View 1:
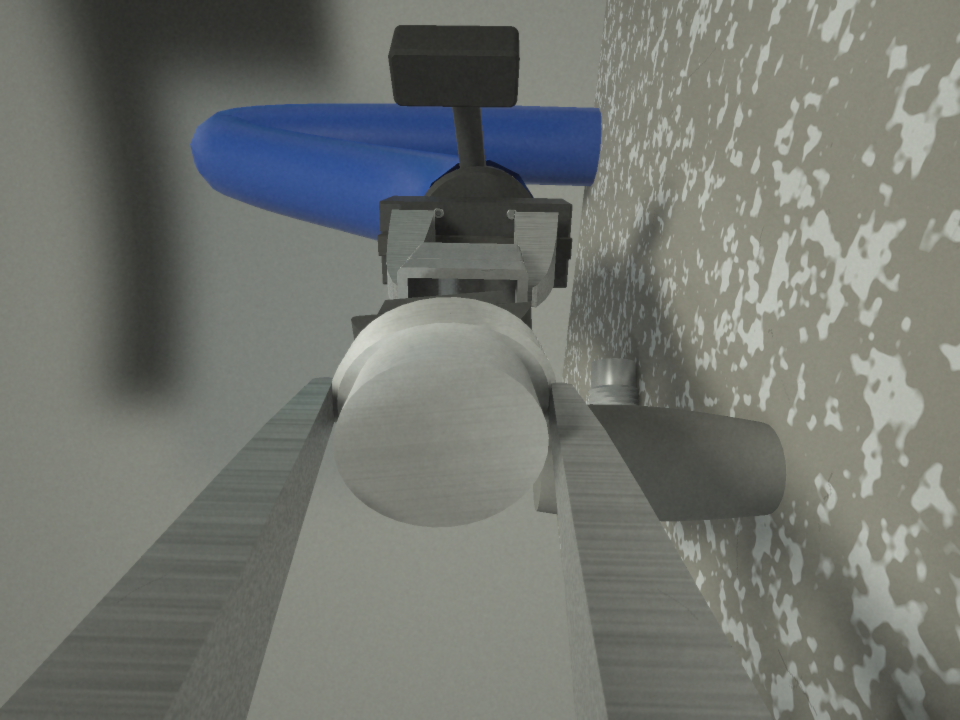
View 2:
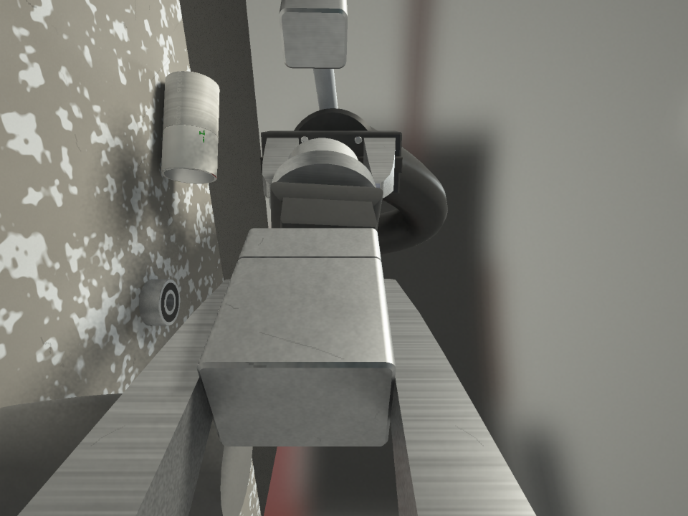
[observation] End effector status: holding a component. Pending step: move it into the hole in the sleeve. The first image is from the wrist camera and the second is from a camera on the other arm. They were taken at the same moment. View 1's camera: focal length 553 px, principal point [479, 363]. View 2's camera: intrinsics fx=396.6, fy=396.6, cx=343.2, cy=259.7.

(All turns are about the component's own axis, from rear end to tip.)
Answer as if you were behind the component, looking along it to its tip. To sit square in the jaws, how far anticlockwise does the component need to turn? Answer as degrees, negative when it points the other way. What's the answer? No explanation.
-5
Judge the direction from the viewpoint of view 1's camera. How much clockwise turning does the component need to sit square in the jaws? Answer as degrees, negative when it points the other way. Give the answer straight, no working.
5
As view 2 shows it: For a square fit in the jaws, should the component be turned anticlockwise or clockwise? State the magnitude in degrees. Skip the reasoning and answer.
anticlockwise, 5°
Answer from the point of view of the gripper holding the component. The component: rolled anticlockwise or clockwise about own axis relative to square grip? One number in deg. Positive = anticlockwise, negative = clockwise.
5
